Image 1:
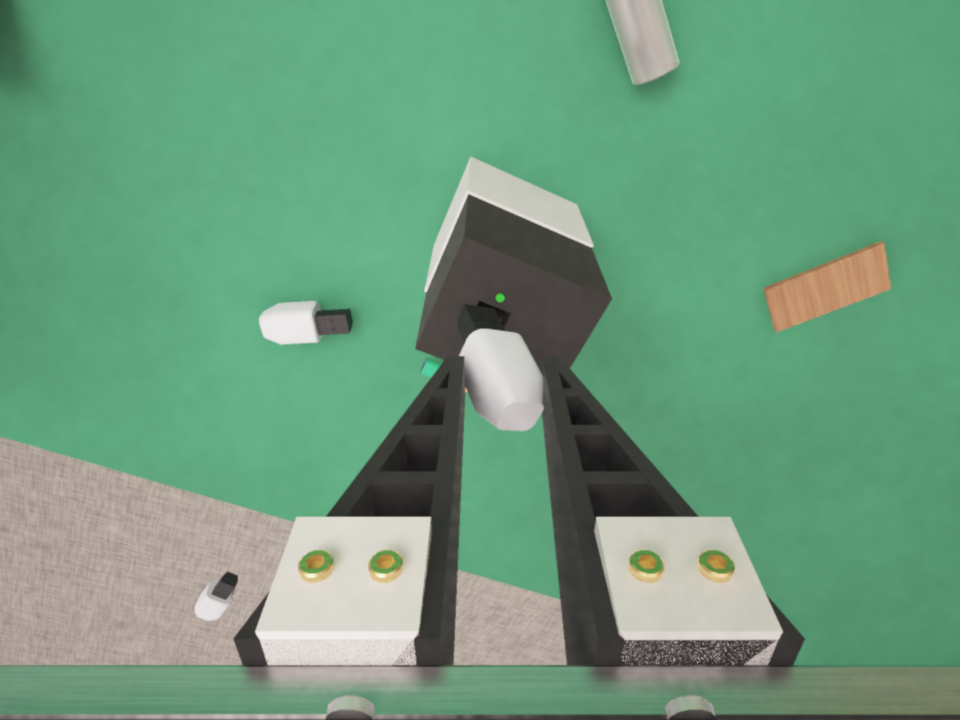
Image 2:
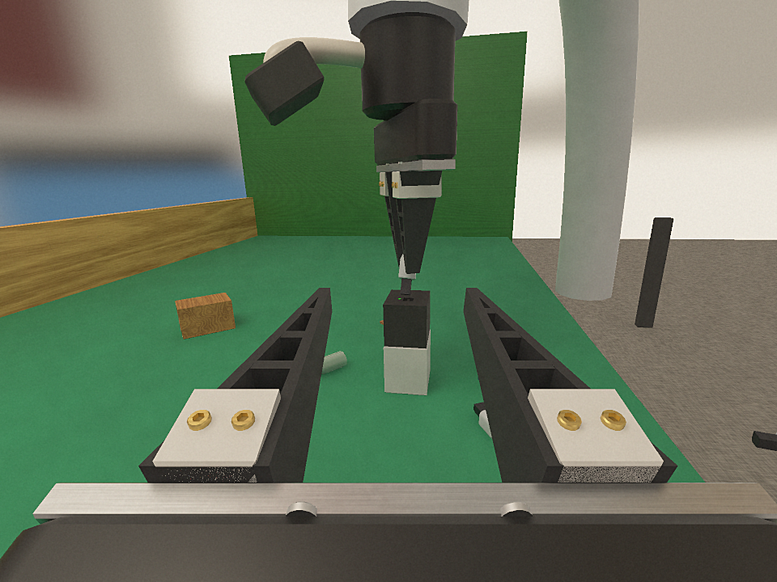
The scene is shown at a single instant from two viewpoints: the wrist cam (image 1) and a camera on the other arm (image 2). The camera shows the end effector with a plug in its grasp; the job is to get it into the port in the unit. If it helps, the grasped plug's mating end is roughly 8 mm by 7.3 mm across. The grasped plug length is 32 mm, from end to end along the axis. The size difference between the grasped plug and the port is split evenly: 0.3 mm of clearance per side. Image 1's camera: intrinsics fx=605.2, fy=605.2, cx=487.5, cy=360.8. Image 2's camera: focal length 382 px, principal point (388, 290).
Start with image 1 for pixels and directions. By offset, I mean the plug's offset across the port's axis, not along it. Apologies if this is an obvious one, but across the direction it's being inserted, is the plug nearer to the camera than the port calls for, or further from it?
nearer
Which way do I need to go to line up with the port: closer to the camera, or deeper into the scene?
Deeper into the scene.
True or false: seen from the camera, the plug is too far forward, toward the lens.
True
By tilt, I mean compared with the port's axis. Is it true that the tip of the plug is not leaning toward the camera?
No
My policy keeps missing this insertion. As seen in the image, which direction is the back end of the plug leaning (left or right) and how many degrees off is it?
Right, 18 degrees
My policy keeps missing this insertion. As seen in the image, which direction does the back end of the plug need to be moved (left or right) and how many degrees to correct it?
Left, 18 degrees
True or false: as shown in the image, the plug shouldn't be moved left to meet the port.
True
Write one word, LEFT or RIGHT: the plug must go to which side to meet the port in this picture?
RIGHT
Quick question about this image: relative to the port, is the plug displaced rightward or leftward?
It's displaced leftward.
